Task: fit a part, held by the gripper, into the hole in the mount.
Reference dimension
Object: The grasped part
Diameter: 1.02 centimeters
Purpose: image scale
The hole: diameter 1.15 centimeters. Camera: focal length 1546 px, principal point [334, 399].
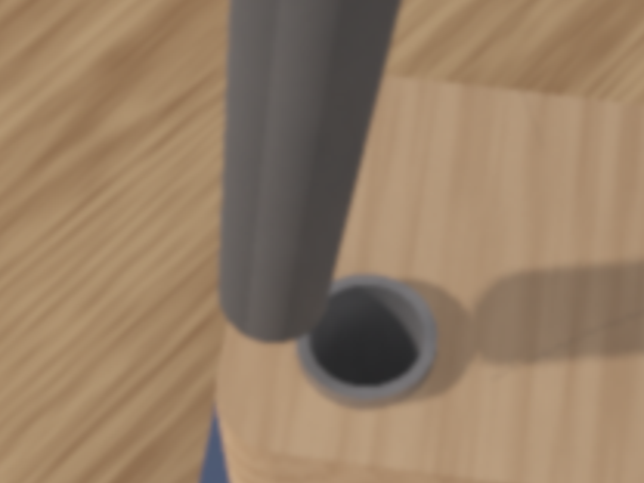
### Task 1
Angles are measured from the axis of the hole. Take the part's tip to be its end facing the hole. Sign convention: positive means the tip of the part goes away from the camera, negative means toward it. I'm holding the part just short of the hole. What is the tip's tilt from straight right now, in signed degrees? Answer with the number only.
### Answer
10.2
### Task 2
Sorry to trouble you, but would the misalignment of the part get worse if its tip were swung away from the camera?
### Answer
Yes
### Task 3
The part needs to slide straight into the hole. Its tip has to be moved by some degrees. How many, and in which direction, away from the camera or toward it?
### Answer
10.2 degrees, toward the camera.
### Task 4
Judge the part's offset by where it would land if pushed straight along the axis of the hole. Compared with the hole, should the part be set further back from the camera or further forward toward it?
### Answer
Further back
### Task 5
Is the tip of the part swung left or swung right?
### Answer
It's swung left.
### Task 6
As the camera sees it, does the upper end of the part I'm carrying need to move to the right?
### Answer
No
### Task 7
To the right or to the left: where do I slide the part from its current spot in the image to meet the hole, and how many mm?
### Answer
To the right, 8.6 mm
